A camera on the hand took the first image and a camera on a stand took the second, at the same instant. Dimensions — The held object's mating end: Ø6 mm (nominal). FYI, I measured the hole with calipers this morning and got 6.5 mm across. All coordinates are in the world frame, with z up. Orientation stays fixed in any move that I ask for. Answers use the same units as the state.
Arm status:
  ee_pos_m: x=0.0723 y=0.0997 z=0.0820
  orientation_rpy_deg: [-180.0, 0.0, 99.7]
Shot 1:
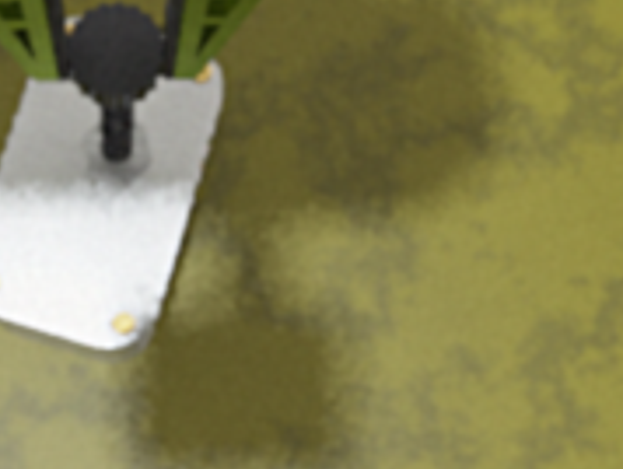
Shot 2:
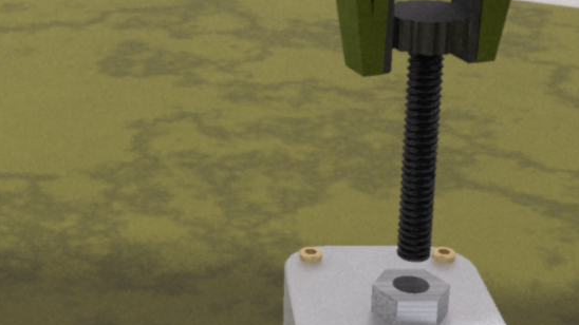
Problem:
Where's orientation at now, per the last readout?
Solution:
[-180.0, 0.0, 99.7]

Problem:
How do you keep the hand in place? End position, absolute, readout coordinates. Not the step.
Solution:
x=0.0723 y=0.0997 z=0.0820
